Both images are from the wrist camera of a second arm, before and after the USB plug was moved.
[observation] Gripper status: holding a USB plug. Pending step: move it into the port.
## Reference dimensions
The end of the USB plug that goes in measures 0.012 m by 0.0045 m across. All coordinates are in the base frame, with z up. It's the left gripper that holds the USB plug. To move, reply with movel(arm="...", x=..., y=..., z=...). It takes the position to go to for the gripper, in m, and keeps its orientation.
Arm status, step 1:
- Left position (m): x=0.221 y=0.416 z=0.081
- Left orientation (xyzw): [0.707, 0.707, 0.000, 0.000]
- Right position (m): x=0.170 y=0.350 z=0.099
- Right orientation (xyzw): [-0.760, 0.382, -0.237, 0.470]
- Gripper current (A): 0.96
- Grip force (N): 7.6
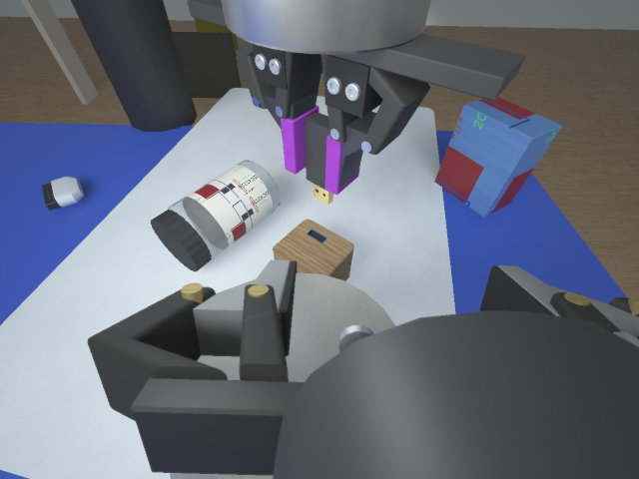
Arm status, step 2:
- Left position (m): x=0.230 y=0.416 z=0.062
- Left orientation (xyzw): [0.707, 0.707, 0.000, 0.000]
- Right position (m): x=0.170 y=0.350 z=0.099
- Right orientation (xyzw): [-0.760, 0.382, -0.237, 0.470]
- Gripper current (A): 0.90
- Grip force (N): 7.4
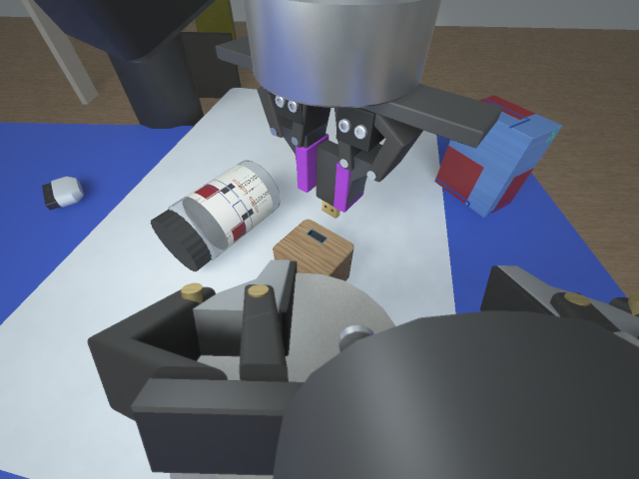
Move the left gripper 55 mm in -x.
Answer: movel(arm="left", x=0.175, y=0.416, z=0.062)

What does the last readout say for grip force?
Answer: 7.4 N
